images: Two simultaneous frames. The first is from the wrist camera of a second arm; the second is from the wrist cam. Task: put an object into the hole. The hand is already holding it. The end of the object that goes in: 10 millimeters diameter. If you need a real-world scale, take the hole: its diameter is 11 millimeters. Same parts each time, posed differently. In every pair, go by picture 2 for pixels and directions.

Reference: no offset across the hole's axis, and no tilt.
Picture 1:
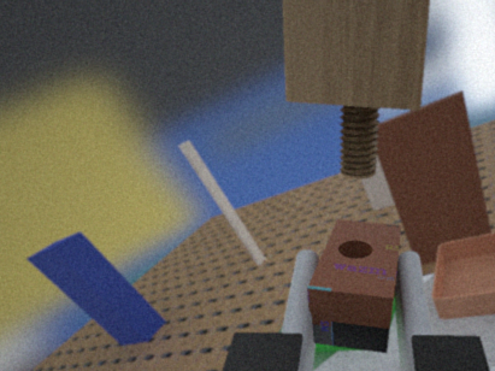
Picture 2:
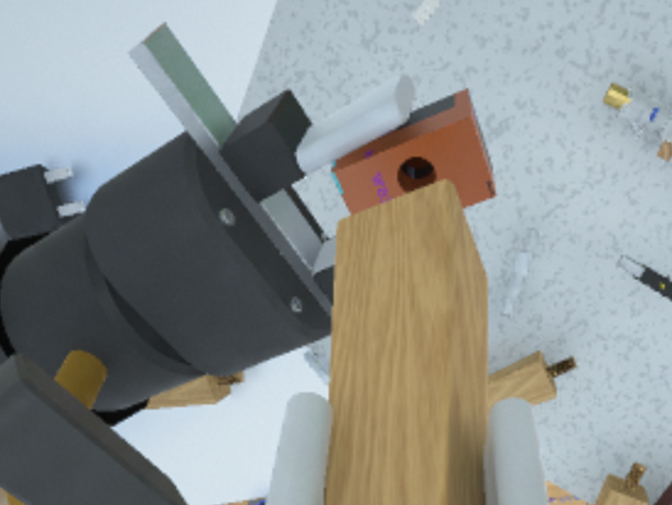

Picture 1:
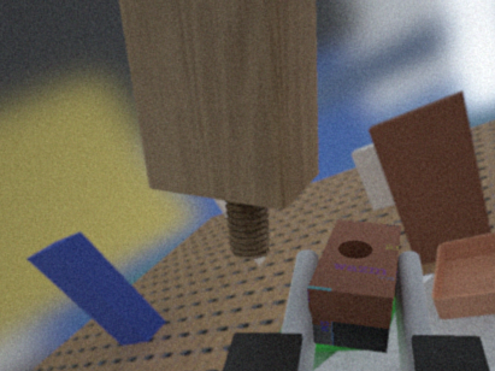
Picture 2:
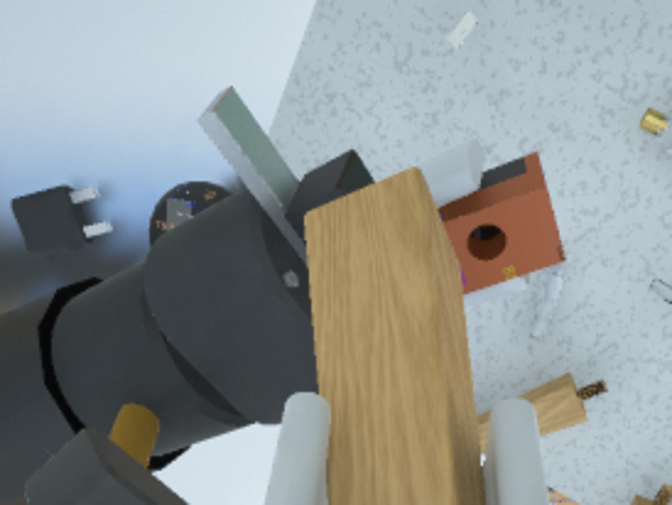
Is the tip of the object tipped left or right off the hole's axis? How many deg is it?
5° left
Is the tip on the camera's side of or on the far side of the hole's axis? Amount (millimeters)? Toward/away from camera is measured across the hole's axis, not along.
16.1 mm to the camera's side
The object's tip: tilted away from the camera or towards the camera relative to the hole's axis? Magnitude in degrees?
2° towards
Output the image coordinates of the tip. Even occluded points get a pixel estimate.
x=380, y=204

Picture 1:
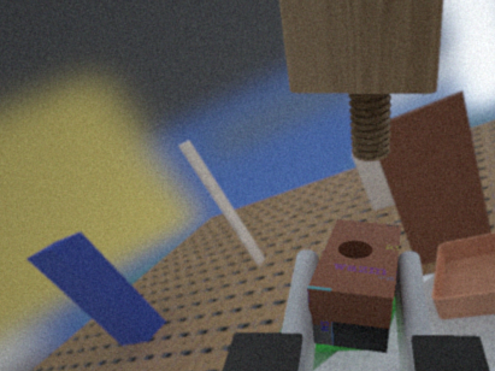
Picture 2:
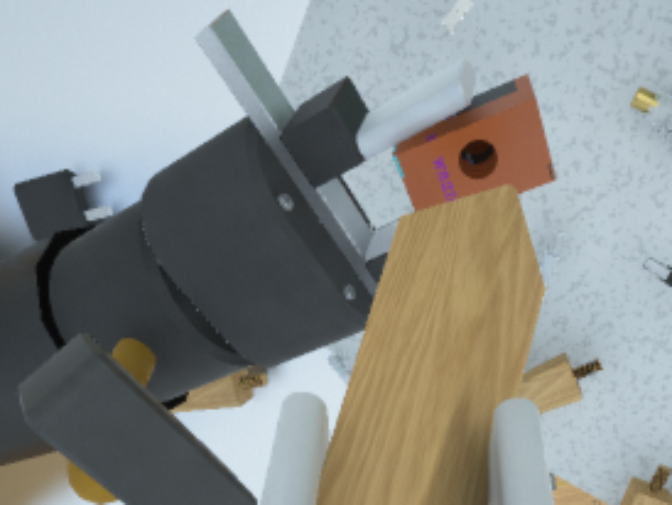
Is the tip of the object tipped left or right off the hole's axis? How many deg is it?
11° right
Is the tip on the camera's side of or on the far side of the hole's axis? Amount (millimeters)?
3.5 mm to the far side
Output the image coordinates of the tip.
x=483, y=220

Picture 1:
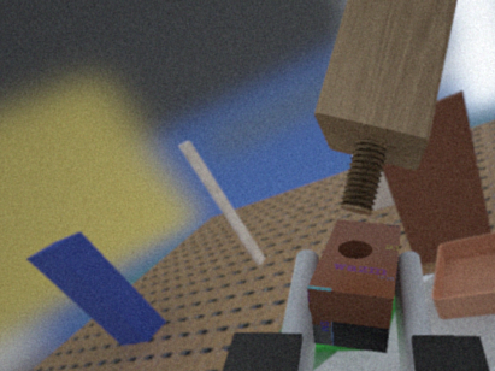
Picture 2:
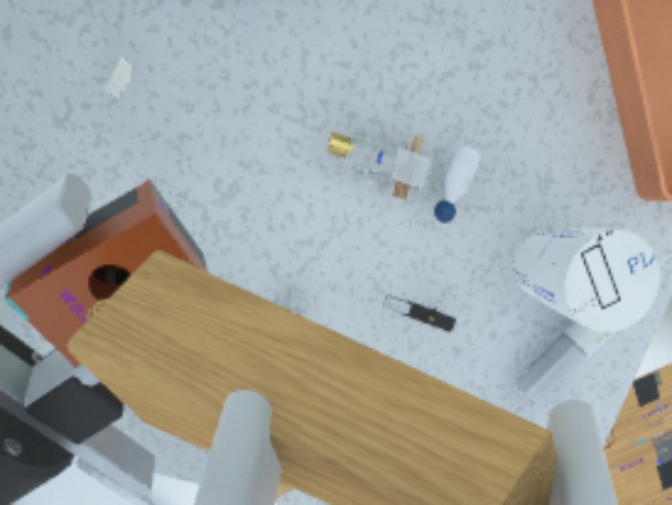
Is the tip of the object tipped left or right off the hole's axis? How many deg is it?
31° left
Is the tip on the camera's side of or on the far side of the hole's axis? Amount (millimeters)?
1.5 mm to the far side
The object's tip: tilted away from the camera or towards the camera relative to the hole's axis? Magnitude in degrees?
14° away
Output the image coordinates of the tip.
x=105, y=319

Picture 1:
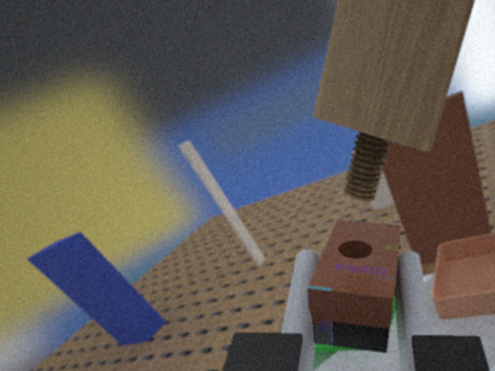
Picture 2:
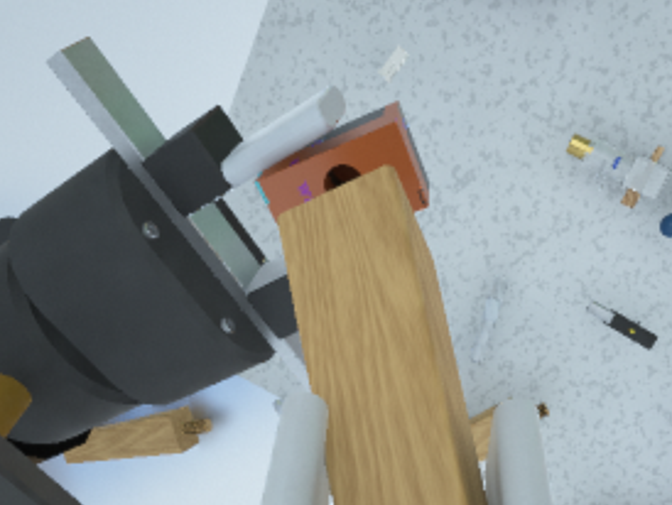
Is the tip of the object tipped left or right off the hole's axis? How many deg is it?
12° left
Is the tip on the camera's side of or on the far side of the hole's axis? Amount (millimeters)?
2.2 mm to the camera's side
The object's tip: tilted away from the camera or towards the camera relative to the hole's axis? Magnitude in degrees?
5° towards
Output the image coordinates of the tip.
x=350, y=203
